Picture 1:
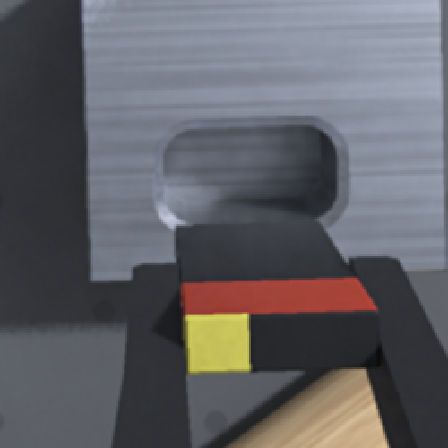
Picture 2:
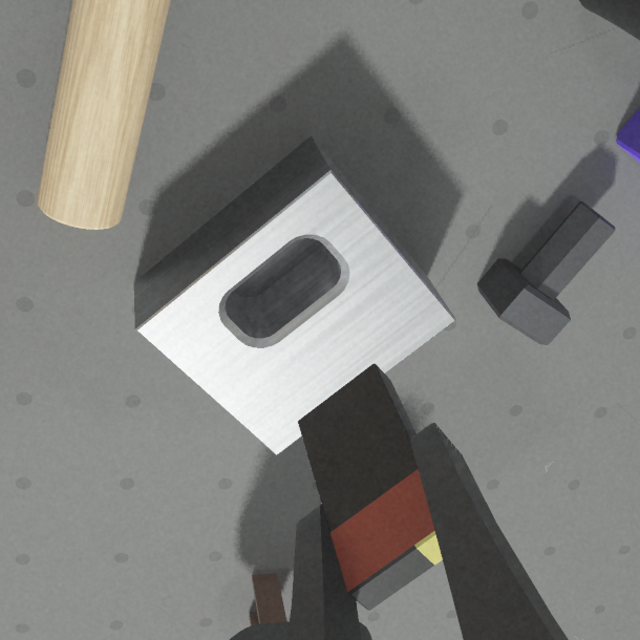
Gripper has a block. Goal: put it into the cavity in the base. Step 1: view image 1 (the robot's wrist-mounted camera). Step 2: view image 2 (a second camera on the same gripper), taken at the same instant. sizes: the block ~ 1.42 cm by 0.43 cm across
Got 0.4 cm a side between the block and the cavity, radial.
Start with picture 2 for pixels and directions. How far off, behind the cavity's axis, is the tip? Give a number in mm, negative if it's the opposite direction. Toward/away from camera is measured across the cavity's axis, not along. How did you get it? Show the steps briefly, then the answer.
Tip at [343, 400], cavity at [284, 292]
Gap along the axis ≈ 38.1 mm
Pushed straight in, it lands at [298, 280]
Its miss has a component of 6.7 px toward the viewer
Scale that way ≈ 4.84 px/mm
Offset = 6.7 / 4.84 = 1.4 mm
Answer: -1.4
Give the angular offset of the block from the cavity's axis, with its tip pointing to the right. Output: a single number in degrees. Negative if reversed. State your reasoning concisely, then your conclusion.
Tip at [343, 400]
30 mm back along its center line: [400, 547]
If it were straight, that would be at [400, 548]
The difference has a component of 0.3 px to the right
At about 8.74 px/mm, that's 0.3 / 8.74 = 0.0 mm
Its back end leans asin(0.0 / 30) = 0° that way
Answer: 0
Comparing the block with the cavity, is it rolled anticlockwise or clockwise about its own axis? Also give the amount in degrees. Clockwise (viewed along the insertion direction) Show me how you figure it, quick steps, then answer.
Across its tip, its midline runs from [305, 428] to [382, 370]
Matched to the cavity, that would run from [305, 428] to [382, 370]
So it's rolled about 0°
Answer: 0°
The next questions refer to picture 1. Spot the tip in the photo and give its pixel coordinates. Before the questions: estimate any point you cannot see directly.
[247, 244]
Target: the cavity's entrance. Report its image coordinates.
[251, 176]
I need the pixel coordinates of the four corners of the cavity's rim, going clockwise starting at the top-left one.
[161, 131], [338, 125], [340, 222], [164, 227]
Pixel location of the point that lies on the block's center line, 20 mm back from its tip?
[266, 296]
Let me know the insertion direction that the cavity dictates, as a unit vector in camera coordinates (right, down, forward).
[-0.01, -0.05, 1.00]
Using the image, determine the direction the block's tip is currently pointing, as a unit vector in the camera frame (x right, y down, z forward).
[-0.01, -0.05, 1.00]
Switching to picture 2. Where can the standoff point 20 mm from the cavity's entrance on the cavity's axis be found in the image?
[303, 349]
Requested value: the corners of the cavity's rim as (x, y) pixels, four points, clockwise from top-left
[216, 308], [311, 232], [351, 277], [259, 350]
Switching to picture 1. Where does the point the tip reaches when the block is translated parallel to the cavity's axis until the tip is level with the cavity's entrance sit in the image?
[224, 179]
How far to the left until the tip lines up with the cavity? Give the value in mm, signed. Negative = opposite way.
-3.4
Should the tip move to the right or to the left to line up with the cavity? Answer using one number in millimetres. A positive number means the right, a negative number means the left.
3.4
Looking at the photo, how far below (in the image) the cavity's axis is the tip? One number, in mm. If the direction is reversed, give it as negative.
0.3
